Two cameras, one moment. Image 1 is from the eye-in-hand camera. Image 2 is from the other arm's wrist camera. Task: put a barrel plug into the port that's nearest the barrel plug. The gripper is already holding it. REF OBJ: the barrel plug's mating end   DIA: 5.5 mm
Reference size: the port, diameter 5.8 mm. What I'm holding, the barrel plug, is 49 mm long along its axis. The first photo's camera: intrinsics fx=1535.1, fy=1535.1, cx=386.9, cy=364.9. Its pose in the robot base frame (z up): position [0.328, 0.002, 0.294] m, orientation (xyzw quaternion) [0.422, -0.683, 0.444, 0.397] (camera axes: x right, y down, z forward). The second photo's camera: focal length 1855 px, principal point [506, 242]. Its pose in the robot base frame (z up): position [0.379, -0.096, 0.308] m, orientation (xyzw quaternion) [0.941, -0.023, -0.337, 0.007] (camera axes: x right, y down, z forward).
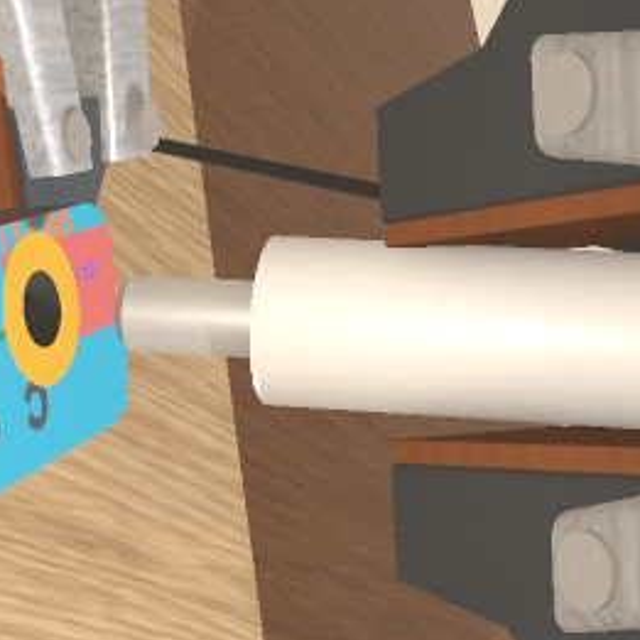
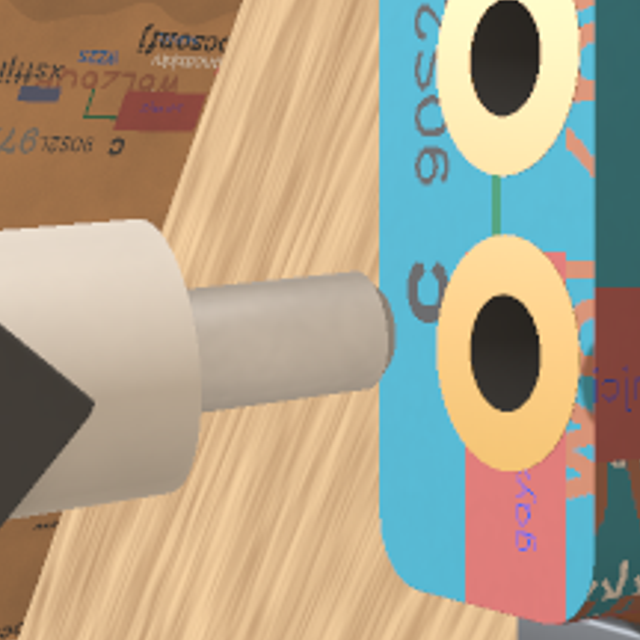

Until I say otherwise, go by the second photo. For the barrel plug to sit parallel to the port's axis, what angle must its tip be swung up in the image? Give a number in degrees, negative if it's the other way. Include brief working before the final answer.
Tip at [376, 328]
10 mm back along its center line: [172, 353]
If it were straight, that would be at [182, 334]
The difference has a component of 18.3 px down in the image
At about 22.99 px/mm, that's 18.3 / 22.99 = 0.8 mm
Its rear end leans asin(0.8 / 10) = 5° that way, so its tip points up in the image
Answer: -5

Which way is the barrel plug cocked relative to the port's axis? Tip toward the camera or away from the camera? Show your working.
If it were straight, the barrel plug would be seen about 57° from end-on
It's seen about 64° from end-on
Its rear end leans 64 - 57 = 7° away from the camera, so its tip points toward the camera
Answer: toward

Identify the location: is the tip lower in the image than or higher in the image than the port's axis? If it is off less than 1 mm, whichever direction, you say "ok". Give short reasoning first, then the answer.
Tip at [376, 328], port at [505, 353]
Gap along the axis ≈ 7.2 mm
Pushed straight in, it lands at [500, 324]
Its miss has a component of 29.0 px up in the image
Scale that way ≈ 20.52 px/mm
Offset = 29.0 / 20.52 = 1.4 mm
Answer: higher

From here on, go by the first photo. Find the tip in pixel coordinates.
[123, 312]

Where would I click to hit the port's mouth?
[42, 308]

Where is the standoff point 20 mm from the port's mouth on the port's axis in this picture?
[296, 294]

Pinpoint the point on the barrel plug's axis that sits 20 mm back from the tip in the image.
[397, 327]

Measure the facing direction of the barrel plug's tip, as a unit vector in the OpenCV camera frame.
[-0.98, -0.06, 0.17]

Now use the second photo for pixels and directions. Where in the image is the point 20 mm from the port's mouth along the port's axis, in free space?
[127, 370]

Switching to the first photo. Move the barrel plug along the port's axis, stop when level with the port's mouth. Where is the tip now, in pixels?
[33, 317]
